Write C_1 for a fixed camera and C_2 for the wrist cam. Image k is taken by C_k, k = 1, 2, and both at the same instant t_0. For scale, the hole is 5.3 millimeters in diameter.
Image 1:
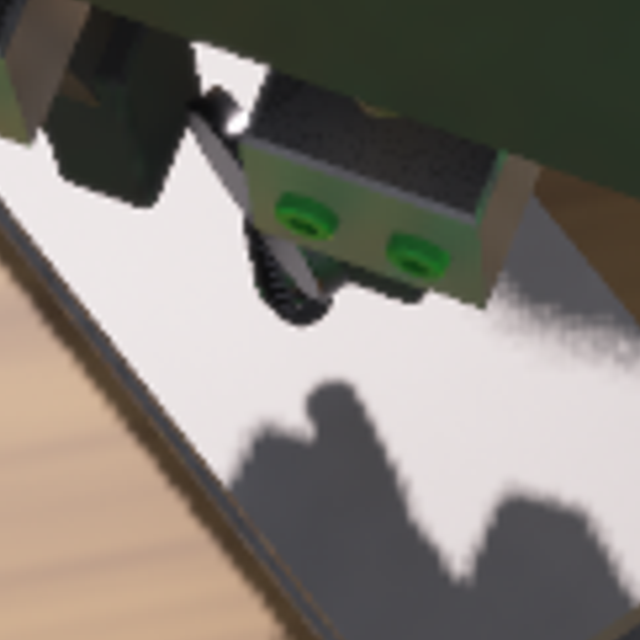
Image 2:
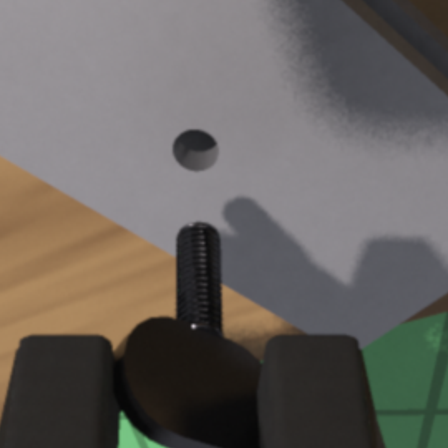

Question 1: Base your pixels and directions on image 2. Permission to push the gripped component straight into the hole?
No. Swing the gripped component's tail end 6° left and 4° to the near side, pivoting on its tip. Move the gripped component 1.7 mm left and 3.3 mm to the near side. Then guide it straight in.
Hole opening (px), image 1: [302, 297]
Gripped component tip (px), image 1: [285, 284]
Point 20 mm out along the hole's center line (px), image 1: [269, 185]
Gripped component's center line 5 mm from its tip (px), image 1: [281, 262]
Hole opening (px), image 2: [195, 150]
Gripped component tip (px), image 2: [198, 237]
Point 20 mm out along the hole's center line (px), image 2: [176, 278]
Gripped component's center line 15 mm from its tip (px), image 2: [199, 349]
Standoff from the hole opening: 10.0 mm
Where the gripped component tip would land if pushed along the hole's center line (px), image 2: [206, 178]
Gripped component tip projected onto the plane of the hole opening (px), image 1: [301, 339]
